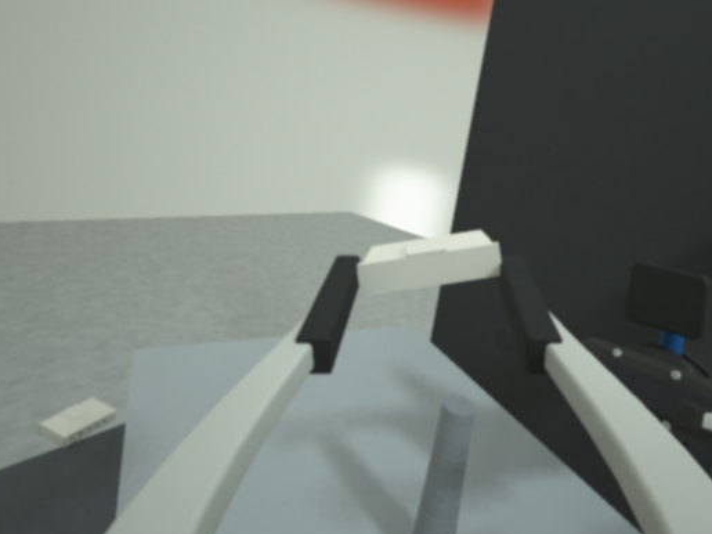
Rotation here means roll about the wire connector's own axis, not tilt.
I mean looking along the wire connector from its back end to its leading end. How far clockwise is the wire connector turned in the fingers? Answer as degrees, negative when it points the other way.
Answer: -9
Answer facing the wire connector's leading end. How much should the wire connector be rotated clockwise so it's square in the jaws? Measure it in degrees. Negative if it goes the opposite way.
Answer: -9
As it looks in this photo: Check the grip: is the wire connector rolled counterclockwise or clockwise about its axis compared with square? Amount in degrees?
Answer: 9° counterclockwise
